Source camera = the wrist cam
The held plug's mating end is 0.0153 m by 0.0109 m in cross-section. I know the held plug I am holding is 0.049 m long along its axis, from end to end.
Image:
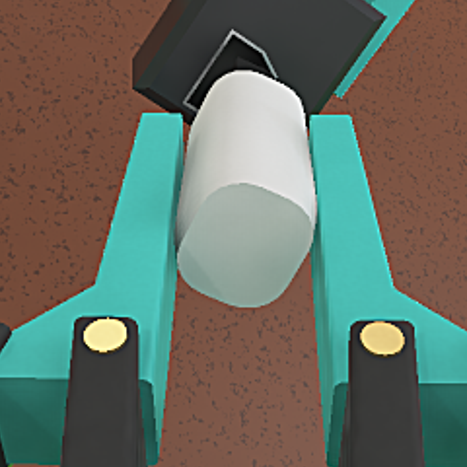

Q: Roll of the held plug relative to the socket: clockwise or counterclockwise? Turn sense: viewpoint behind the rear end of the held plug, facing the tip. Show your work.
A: Across its tip, its midline runs from (218, 92) to (273, 117)
Matched to the socket, that would run from (221, 88) to (271, 121)
So it's rolled about 9° counterclockwise
Final answer: counterclockwise
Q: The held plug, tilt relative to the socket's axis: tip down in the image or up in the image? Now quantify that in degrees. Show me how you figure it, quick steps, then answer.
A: Tip at (246, 105)
30 mm back along its center line: (245, 180)
If it were straight, that would be at (272, 145)
The difference has a component of 36.0 px down in the image
At about 6.56 px/mm, that's 36.0 / 6.56 = 5.5 mm
Its rear end leans asin(5.5 / 30) = 11° that way, so its tip points up in the image
Final answer: 11° up
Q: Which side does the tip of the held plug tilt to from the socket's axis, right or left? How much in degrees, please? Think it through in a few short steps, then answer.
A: Tip at (246, 105)
30 mm back along its center line: (245, 180)
If it were straight, that would be at (272, 145)
The difference has a component of 26.0 px left
At about 6.73 px/mm, that's 26.0 / 6.73 = 3.9 mm
Its rear end leans asin(3.9 / 30) = 7° that way, so its tip points right
Final answer: 7° right
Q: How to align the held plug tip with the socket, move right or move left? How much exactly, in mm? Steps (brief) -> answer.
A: Tip at (246, 105), socket at (233, 84)
Gap along the axis ≈ 10.3 mm
Pushed straight in, it lands at (239, 94)
Its miss has a component of 5.6 px right
Scale that way ≈ 5.24 px/mm
Offset = 5.6 / 5.24 = 1.1 mm
Final answer: 1.1 mm left
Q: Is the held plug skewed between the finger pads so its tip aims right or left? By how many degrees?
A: 0°
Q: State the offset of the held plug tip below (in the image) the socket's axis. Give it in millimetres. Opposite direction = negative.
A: 2.1
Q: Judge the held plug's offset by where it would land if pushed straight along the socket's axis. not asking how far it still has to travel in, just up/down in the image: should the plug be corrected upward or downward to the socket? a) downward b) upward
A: b
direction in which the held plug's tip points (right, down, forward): [0.01, -0.42, 0.91]
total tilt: 13°
